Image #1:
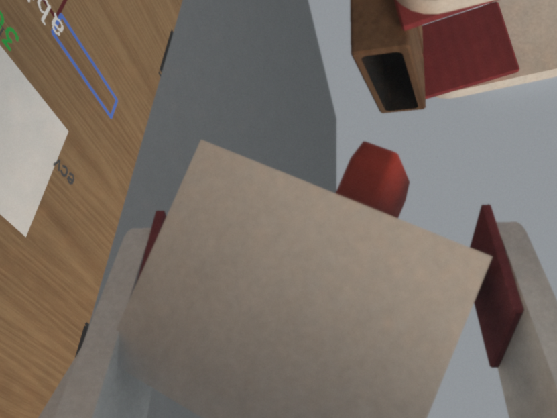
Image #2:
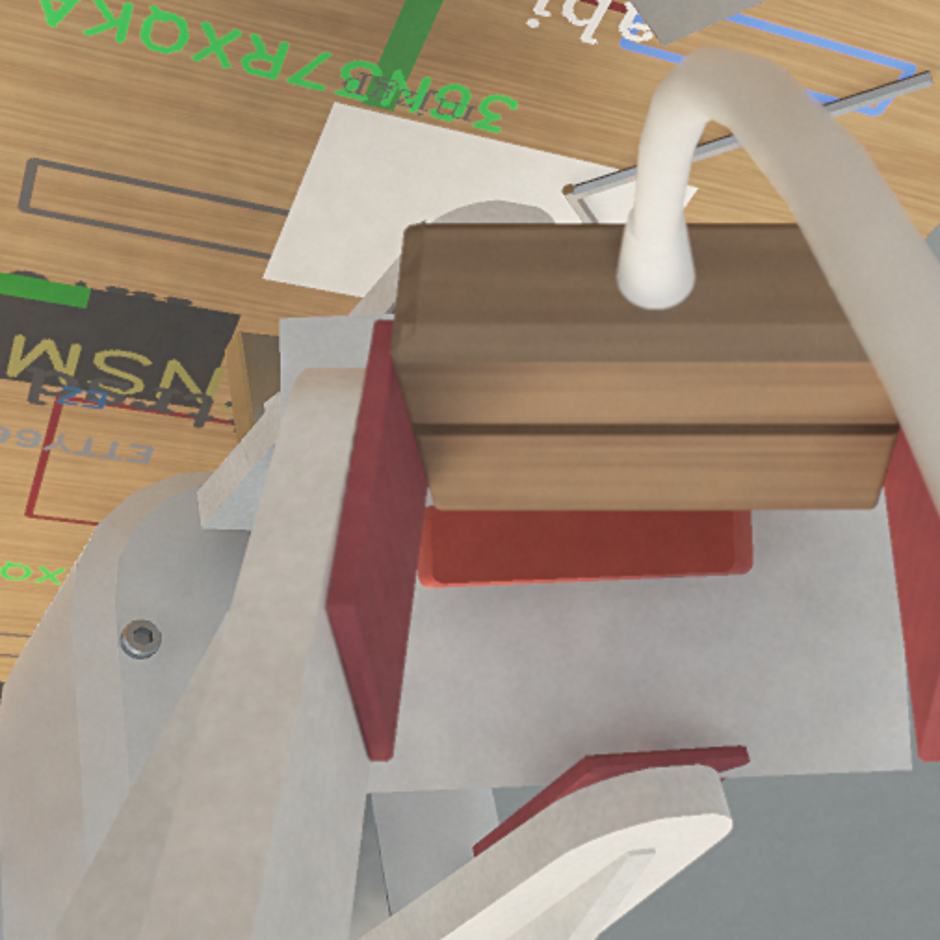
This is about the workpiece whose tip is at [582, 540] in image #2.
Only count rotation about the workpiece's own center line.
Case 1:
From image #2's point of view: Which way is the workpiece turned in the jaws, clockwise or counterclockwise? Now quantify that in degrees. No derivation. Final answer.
14 deg clockwise

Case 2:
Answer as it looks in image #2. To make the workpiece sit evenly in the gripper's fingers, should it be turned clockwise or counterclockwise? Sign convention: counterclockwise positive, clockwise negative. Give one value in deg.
14

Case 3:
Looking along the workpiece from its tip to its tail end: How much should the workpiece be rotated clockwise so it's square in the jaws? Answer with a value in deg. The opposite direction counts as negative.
-14

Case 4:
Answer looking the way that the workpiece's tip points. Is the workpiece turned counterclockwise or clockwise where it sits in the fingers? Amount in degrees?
14 deg counterclockwise
